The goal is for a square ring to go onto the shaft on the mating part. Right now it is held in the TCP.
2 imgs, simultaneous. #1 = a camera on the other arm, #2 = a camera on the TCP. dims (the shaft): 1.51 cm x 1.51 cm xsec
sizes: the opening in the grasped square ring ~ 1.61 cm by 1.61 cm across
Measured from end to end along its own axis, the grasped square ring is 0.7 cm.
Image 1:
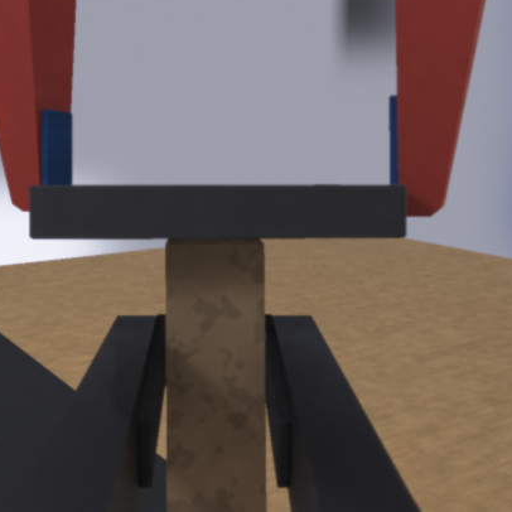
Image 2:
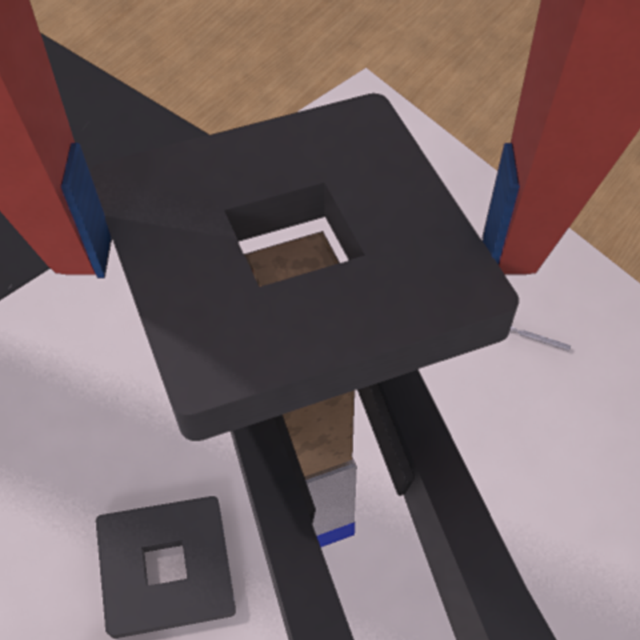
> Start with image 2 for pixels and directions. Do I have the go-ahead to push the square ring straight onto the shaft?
Yes. It's lined up and straight, so slide it straight on.
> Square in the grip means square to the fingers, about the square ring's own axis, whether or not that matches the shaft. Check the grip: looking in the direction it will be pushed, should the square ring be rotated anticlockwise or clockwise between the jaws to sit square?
It should be rotated clockwise between the jaws.
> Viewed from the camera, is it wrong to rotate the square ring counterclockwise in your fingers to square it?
Yes
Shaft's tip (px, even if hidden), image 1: (213, 231)
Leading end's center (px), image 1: (213, 227)
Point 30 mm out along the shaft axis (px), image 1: (212, 46)
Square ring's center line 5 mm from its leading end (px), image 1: (213, 196)
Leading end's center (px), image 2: (295, 266)
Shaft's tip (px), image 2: (295, 269)
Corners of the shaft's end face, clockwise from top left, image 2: (246, 253), (317, 232), (345, 285), (271, 308)
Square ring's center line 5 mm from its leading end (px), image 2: (293, 242)
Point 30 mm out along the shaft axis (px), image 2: (282, 90)
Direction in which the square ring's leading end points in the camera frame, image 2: [0.00, 0.47, 0.88]
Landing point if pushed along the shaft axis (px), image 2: (295, 268)
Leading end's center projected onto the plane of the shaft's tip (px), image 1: (213, 231)
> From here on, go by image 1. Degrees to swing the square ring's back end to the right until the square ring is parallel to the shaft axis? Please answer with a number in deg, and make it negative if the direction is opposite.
0
